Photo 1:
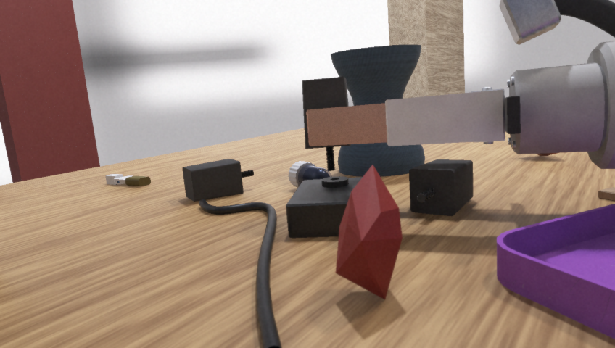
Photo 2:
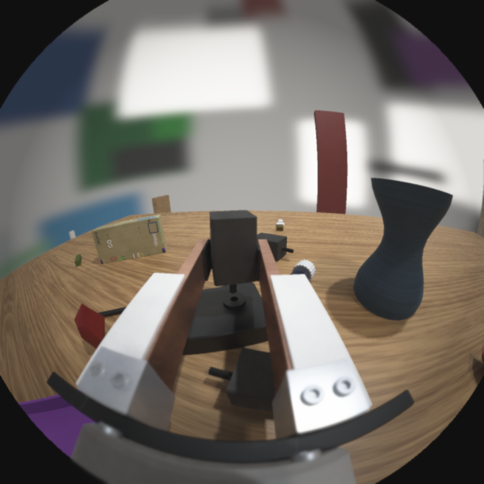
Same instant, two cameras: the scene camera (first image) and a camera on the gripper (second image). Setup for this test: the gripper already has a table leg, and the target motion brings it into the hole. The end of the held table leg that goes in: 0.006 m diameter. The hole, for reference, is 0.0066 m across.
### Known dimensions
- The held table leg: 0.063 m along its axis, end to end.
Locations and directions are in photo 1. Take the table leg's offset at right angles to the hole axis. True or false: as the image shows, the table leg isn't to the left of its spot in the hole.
False
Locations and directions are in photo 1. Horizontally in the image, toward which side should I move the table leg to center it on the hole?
The right.
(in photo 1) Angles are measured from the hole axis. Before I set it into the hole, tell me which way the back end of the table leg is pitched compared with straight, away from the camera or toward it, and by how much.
Away from the camera by 3°
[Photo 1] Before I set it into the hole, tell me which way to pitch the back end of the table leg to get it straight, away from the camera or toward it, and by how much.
Toward the camera by 3°
